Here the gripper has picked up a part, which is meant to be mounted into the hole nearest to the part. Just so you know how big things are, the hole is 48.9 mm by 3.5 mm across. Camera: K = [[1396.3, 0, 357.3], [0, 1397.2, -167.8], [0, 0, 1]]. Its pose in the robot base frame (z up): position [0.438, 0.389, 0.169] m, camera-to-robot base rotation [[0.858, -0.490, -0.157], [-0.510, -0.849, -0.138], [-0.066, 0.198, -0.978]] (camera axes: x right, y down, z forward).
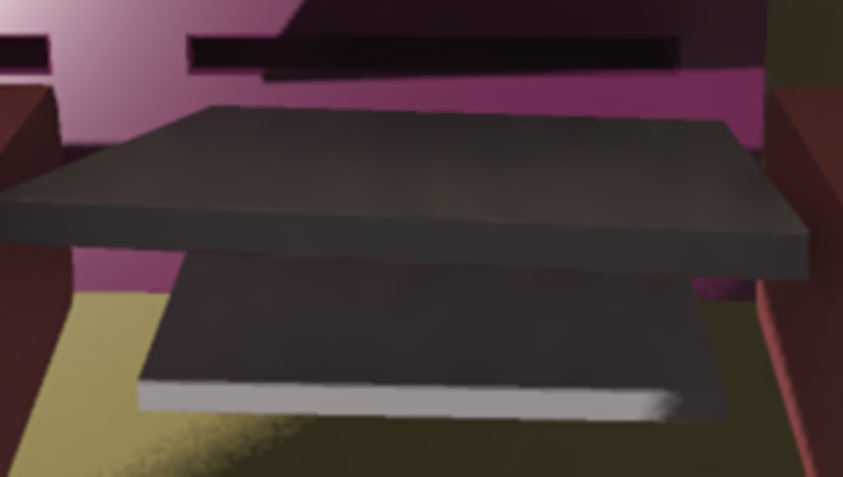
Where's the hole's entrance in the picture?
(430, 55)

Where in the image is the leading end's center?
(460, 127)

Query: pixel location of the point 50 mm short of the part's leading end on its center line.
(382, 233)

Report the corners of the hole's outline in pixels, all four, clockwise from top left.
(190, 38), (677, 39), (676, 72), (191, 70)

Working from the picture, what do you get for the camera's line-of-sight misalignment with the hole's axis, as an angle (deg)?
20.5°

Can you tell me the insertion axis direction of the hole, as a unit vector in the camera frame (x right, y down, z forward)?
[0.07, -0.20, 0.98]

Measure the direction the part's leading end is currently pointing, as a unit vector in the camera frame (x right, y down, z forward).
[0.16, 0.08, 0.98]

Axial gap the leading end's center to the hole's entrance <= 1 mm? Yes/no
No

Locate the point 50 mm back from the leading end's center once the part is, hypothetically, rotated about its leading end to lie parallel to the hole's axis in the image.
(466, 468)

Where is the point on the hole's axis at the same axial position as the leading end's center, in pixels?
(429, 92)

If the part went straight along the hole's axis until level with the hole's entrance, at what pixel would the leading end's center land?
(459, 87)

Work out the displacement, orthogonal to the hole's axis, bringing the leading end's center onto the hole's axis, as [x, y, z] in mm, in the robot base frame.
[-0.8, 4.4, 0.0]

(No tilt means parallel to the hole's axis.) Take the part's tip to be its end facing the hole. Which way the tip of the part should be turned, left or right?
It should be turned to the left.

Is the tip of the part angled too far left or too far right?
Too far right

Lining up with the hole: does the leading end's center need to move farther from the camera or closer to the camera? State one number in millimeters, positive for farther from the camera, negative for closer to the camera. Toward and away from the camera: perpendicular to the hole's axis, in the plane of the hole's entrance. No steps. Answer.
-3.4

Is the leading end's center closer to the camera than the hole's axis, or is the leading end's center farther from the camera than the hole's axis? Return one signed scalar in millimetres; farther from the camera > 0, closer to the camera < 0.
3.4

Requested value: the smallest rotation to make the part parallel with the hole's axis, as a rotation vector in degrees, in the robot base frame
[17, -3, 0]

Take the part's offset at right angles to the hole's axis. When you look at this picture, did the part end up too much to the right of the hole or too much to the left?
right

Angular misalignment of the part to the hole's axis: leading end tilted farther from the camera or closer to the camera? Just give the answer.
Farther

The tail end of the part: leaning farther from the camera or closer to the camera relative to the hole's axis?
Closer

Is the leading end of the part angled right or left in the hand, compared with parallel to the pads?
Right

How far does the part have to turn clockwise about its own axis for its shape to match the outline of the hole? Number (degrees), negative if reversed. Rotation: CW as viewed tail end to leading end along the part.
0.0

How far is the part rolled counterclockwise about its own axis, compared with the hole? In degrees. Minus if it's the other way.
0.0

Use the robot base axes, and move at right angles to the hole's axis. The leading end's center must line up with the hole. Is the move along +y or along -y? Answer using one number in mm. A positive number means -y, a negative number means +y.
-4.4

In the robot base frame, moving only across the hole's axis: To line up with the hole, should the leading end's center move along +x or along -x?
-x
